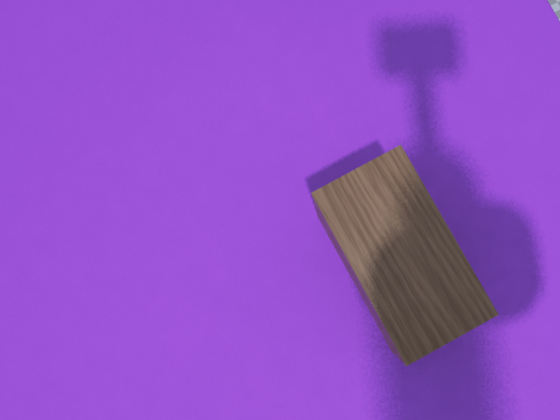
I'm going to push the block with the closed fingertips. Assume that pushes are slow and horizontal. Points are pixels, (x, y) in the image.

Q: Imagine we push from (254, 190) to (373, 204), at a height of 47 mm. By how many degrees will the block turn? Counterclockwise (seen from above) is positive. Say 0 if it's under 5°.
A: -29
